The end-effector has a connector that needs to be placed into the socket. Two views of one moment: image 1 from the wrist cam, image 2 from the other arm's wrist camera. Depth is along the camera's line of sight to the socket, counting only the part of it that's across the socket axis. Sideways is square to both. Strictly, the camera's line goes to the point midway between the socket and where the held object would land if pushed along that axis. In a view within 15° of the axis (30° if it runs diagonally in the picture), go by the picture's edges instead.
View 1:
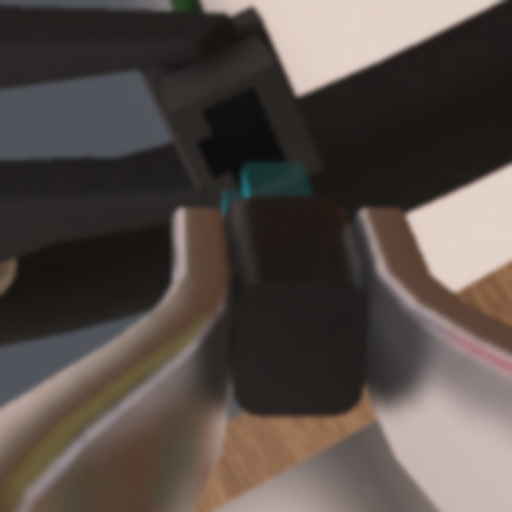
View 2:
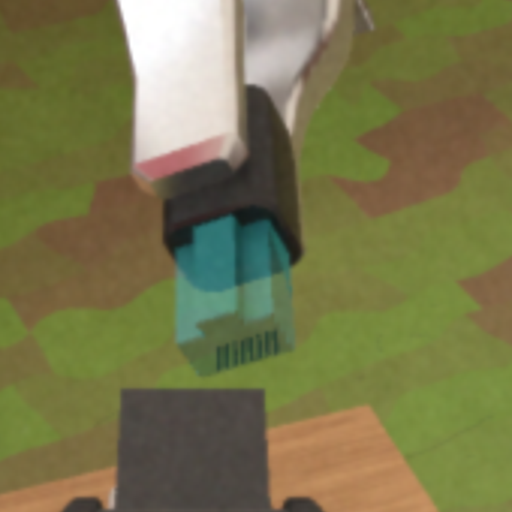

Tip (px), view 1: (271, 210)
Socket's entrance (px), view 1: (247, 141)
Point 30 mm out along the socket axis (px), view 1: (289, 222)
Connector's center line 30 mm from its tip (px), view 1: (293, 320)
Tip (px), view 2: (235, 348)
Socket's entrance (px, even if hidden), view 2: (192, 436)
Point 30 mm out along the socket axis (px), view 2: (192, 248)
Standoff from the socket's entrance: 12.0 mm
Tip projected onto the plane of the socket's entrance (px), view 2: (238, 430)
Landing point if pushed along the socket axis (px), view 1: (255, 178)
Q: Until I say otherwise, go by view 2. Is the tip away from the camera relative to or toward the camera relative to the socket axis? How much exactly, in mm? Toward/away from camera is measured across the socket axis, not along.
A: Toward, 0.9 mm
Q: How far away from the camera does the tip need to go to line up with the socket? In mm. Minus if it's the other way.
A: +0.9
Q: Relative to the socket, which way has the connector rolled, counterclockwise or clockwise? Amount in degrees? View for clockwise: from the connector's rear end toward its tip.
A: Clockwise, 25°
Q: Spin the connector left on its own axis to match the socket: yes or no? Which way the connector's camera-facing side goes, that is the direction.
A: No
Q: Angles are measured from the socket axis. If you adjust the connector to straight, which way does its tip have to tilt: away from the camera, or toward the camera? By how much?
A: Toward the camera, 5 degrees
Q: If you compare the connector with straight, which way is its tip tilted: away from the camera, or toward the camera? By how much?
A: Away from the camera, 5 degrees
